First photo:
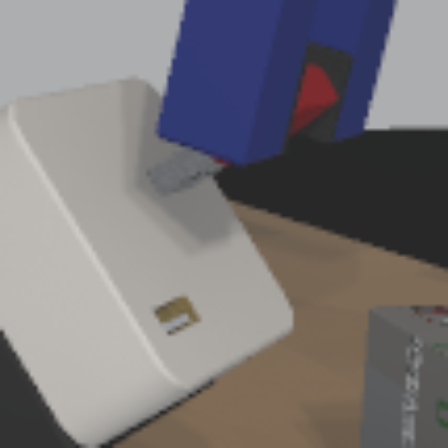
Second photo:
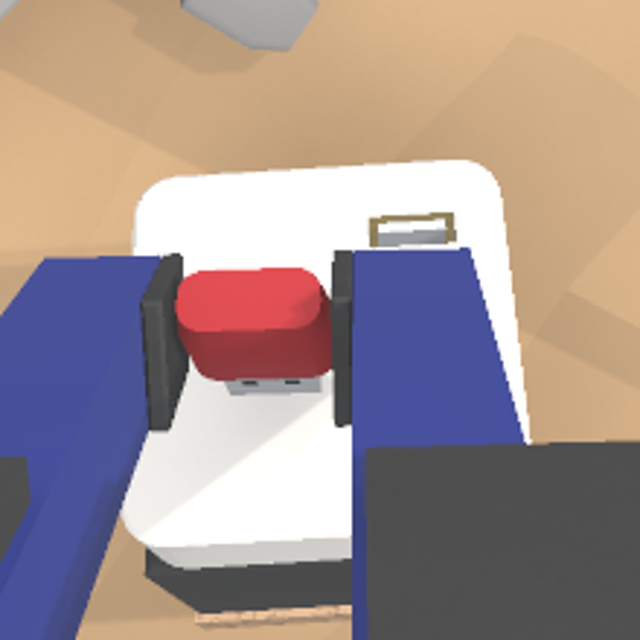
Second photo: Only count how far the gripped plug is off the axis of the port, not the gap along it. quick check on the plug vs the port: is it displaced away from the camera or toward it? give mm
toward the camera, 19 mm
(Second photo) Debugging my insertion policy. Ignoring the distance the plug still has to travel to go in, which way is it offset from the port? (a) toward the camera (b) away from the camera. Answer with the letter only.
a
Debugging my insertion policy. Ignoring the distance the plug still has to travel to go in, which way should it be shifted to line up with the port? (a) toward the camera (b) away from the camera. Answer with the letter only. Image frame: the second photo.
b
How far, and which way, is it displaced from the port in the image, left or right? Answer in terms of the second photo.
21 mm left
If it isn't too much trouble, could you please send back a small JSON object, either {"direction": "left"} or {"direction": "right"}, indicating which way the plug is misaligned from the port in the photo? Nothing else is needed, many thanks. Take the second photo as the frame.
{"direction": "left"}
